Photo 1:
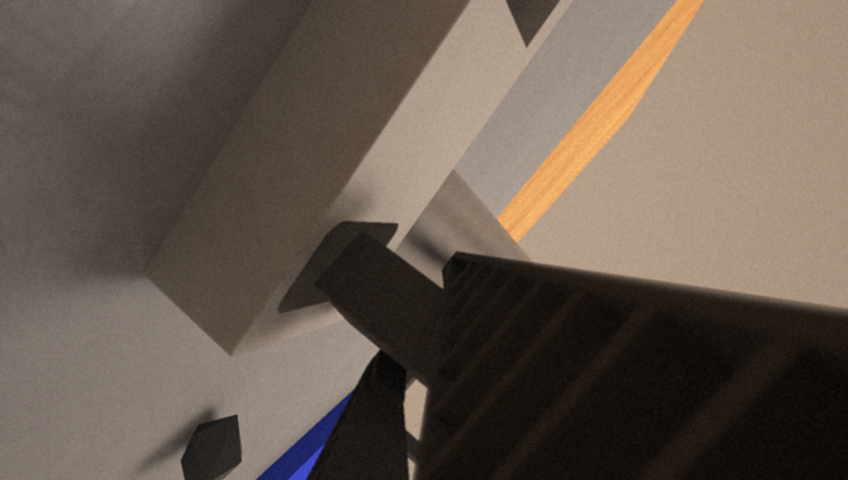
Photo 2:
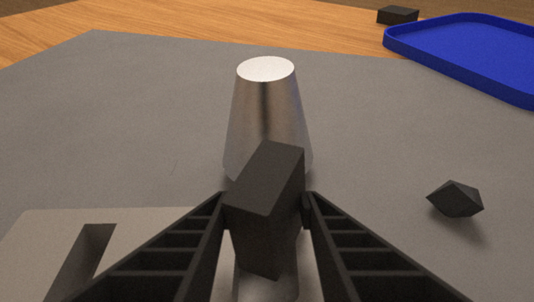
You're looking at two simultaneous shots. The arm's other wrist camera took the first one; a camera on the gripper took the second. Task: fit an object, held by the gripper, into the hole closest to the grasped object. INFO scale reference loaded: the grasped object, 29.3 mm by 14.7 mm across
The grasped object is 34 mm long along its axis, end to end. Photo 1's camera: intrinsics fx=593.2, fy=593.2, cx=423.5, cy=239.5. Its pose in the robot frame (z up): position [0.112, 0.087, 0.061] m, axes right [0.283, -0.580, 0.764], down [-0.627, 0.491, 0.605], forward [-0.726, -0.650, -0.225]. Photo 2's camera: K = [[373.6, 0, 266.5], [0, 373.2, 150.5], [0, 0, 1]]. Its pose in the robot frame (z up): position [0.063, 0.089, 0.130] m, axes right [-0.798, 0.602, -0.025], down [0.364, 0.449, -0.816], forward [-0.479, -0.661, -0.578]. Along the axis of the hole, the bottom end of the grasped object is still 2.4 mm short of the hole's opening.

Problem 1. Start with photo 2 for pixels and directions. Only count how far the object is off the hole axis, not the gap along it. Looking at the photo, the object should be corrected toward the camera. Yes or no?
Yes

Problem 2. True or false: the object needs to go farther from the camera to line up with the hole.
False

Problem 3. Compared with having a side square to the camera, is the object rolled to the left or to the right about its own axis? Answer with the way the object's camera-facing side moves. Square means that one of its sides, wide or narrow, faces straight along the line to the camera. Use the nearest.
Left

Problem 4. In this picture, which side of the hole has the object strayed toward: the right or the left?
It has strayed toward the right.

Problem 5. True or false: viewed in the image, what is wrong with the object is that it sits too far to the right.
True

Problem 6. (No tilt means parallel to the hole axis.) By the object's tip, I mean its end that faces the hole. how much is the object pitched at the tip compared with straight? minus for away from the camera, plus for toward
-6°

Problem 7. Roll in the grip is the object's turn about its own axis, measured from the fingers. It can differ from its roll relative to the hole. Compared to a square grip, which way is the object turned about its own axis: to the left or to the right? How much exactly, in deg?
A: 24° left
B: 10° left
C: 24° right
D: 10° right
A

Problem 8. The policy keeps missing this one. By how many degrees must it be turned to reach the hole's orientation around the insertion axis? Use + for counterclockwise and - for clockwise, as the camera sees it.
24°

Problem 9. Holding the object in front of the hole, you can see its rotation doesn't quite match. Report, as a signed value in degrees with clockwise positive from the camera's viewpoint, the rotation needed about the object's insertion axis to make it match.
-24 degrees
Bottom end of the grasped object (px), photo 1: (355, 280)
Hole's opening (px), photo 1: (344, 263)
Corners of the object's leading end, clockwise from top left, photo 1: (363, 228), (389, 277), (349, 324), (312, 284)
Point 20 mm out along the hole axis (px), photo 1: (417, 325)
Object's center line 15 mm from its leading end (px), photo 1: (407, 321)
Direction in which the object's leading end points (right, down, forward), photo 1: [-0.76, -0.55, 0.34]
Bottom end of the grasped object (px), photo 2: (274, 240)
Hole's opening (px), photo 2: (265, 257)
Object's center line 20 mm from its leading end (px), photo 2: (269, 204)
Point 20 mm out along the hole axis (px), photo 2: (264, 217)
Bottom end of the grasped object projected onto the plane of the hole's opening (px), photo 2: (274, 245)
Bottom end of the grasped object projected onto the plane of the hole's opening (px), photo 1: (347, 273)

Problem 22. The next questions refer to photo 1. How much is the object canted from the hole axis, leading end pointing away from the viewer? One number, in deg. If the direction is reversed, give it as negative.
7

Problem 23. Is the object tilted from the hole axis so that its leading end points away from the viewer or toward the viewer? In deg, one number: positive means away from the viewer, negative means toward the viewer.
7
